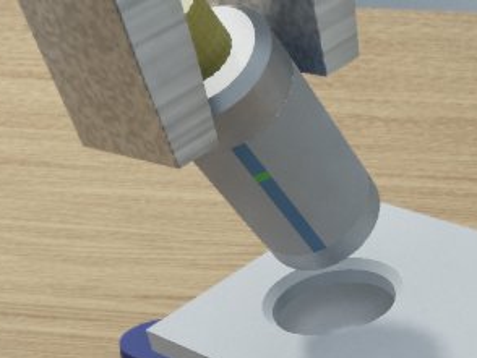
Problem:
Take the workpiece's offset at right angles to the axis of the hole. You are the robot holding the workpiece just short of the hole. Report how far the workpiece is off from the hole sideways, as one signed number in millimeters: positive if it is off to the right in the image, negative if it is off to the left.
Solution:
+1.8 mm
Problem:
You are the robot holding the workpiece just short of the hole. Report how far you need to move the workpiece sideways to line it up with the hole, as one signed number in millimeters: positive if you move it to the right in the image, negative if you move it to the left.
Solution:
-1.8 mm
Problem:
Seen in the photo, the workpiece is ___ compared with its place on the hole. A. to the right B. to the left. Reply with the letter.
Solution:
A
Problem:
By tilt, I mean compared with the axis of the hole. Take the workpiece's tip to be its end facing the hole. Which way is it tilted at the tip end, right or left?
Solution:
right
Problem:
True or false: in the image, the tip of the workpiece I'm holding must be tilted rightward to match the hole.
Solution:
False
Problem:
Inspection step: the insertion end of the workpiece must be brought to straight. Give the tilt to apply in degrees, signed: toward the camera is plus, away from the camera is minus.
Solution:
23°
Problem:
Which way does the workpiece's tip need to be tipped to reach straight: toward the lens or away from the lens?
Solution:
Toward the lens, by 23°.
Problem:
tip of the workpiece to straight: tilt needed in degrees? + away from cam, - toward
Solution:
-23°
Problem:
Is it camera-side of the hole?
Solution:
No.
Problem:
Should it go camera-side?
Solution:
Yes.
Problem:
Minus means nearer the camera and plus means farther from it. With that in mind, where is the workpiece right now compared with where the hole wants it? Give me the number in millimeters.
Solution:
+2.0 mm
